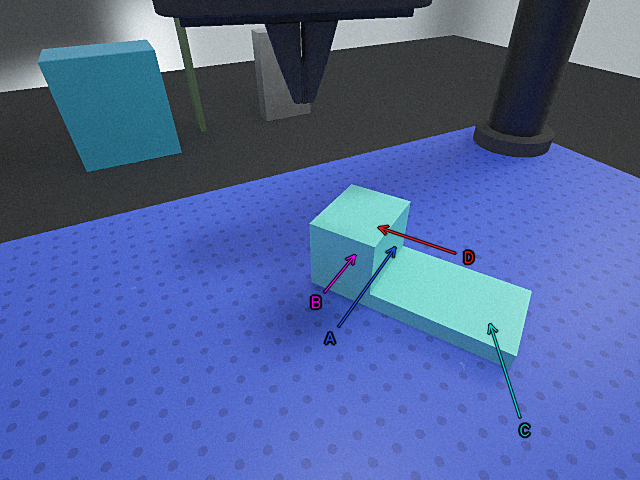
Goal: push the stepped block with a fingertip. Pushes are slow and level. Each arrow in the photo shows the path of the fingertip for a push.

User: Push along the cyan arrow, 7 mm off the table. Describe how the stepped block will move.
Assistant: It slides, and turns counterclockwise by about 15° (seen from above).
